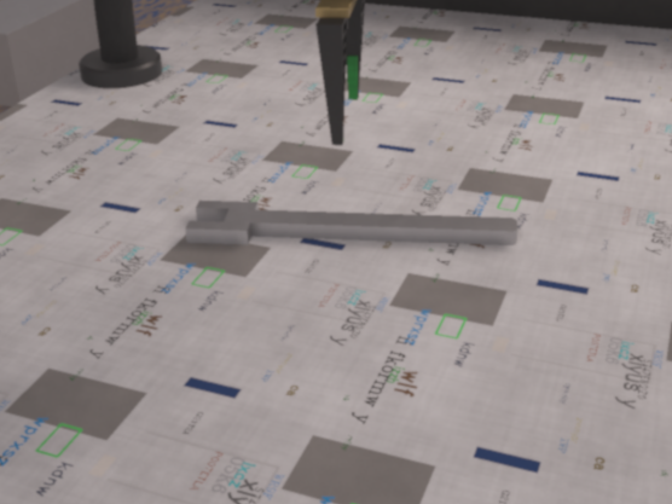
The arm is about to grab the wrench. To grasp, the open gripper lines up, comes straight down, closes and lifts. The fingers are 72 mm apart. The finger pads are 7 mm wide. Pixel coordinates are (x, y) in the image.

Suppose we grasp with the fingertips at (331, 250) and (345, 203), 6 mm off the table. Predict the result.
It's held firmly, and lifts cleanly.
